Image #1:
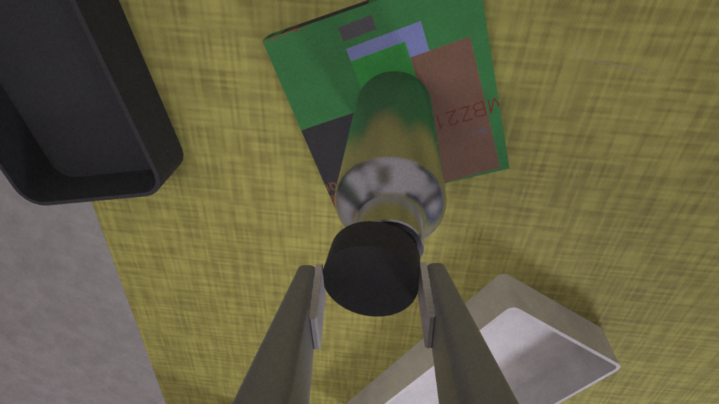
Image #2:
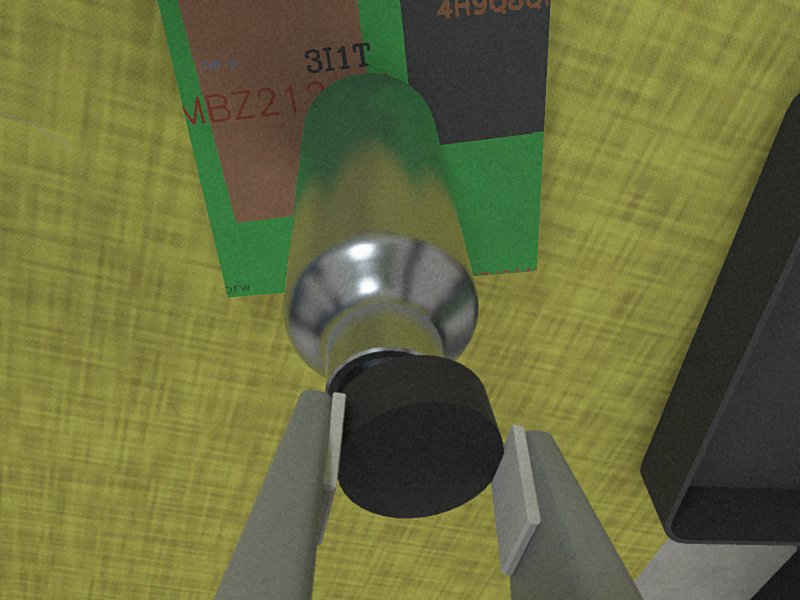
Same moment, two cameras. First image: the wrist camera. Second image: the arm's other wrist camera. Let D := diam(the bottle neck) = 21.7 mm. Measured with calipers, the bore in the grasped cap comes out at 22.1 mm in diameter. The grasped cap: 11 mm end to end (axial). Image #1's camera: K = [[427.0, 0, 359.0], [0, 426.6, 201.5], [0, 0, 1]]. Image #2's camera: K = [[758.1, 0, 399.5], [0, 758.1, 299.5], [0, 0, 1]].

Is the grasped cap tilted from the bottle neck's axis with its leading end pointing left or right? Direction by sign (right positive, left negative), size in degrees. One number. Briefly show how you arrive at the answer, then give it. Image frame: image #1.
Leading end at (374, 256)
10 mm back along its center line: (370, 280)
If it were straight, that would be at (372, 280)
The difference has a component of 2.8 px left
At about 3.58 px/mm, that's 2.8 / 3.58 = 0.8 mm
Its back end leans asin(0.8 / 10) = 5° that way, so its leading end points right
Final answer: 5
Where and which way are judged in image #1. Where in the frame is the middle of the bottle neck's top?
(388, 248)
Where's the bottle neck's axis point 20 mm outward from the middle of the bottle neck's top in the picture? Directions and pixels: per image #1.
(386, 297)
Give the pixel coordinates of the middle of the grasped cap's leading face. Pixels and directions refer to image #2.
(410, 414)
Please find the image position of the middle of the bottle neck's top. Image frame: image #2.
(387, 396)
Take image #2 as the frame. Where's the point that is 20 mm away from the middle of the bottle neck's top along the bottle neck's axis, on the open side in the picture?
(393, 485)
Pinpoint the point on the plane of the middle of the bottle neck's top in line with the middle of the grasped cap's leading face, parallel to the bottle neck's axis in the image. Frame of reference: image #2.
(409, 399)
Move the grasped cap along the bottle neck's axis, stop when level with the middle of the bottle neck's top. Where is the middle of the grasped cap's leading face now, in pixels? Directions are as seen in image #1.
(375, 248)
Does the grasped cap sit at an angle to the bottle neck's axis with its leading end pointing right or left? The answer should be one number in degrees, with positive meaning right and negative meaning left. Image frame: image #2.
-4
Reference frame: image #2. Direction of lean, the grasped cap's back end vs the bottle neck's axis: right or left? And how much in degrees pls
right, 4°
